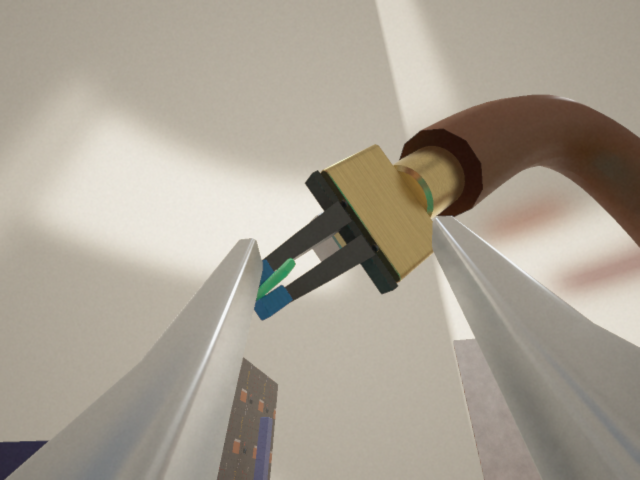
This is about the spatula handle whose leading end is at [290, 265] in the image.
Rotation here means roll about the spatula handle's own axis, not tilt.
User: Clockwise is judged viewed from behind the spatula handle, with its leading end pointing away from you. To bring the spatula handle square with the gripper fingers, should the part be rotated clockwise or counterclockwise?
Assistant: Counterclockwise
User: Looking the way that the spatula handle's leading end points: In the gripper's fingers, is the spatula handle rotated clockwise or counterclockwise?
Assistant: Clockwise
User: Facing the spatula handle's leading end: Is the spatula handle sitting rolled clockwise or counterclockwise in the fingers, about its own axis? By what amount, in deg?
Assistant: 17 degrees counterclockwise
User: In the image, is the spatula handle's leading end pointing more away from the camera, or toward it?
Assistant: Toward
